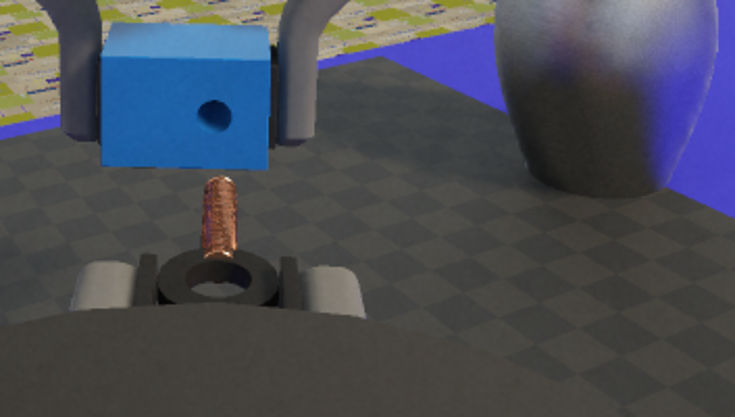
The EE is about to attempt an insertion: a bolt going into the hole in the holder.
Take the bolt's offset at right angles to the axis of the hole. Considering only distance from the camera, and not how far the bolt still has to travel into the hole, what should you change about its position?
Move it farther from the camera

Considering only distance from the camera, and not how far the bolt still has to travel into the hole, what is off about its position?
It is too close to the camera

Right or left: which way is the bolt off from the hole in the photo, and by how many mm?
Right, 1.1 mm

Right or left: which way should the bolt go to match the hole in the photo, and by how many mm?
Left, 1.1 mm
